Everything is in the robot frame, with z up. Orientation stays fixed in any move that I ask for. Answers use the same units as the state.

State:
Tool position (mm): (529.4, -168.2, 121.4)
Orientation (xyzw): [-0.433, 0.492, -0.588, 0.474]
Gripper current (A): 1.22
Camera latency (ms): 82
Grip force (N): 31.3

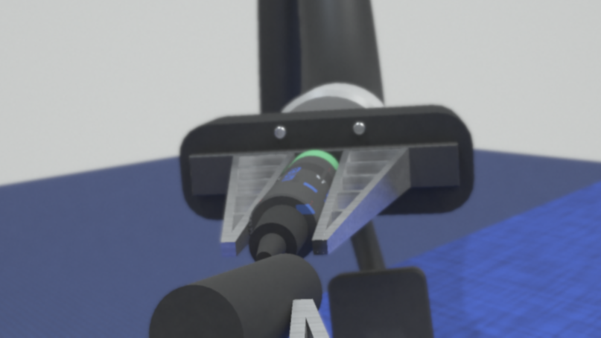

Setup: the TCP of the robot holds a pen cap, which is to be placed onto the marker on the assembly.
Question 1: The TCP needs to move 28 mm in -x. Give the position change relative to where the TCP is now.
(-28.0, 0.0, 0.0)
